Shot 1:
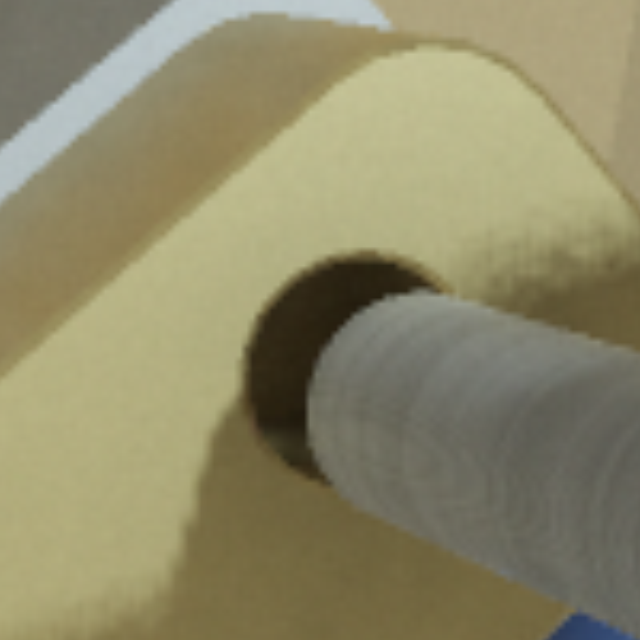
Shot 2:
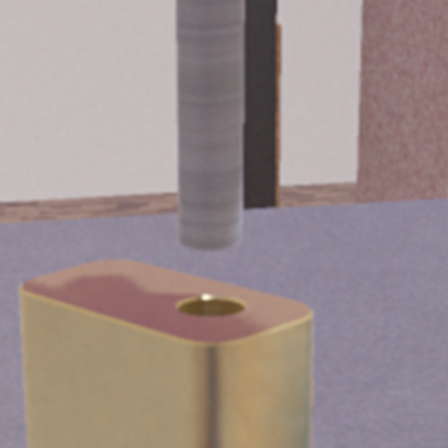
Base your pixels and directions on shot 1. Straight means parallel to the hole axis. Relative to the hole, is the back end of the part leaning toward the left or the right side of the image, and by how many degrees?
Toward the right side, 6 degrees
